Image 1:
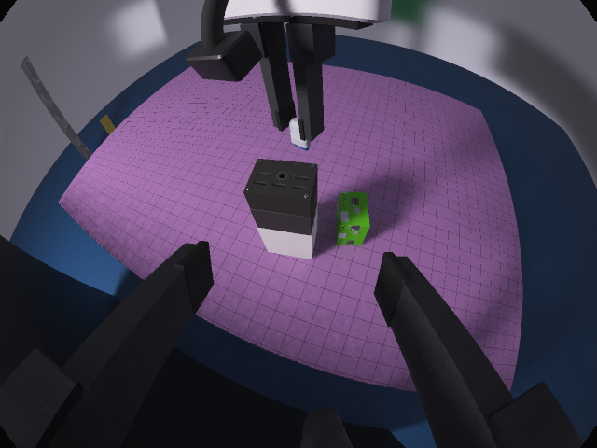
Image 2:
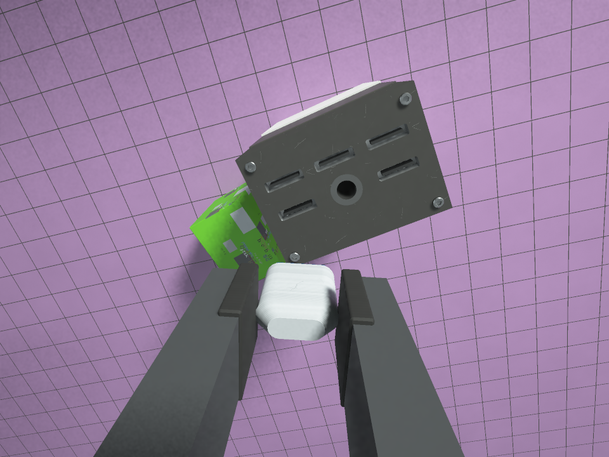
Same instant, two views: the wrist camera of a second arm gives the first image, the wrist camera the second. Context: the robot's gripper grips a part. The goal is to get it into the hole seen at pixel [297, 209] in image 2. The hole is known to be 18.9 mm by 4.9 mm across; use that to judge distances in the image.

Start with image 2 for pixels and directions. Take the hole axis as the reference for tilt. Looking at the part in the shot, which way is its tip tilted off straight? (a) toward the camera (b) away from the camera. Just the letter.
b
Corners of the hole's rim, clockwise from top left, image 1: (294, 175), (309, 177), (308, 180), (293, 178)
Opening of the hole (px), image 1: (301, 177)

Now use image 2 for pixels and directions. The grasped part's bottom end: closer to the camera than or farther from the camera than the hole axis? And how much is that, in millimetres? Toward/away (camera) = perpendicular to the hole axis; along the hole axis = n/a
8.2 mm farther
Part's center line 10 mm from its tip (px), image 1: (300, 140)

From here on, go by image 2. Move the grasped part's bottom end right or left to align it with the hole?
Left

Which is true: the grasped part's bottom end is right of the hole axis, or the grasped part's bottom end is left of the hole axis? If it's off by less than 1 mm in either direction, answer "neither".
Right
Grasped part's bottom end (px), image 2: (300, 268)
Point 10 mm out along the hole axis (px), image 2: (296, 216)

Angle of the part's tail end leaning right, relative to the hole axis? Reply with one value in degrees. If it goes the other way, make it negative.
1
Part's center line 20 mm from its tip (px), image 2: (298, 295)
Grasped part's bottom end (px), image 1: (301, 147)
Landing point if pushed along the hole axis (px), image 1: (303, 172)

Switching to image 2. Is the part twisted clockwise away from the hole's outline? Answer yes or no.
Yes
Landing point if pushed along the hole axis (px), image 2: (305, 227)
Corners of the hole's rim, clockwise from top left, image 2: (277, 212), (313, 197), (317, 207), (281, 221)

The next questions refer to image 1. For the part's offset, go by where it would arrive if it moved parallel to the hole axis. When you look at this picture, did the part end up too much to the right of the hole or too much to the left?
right
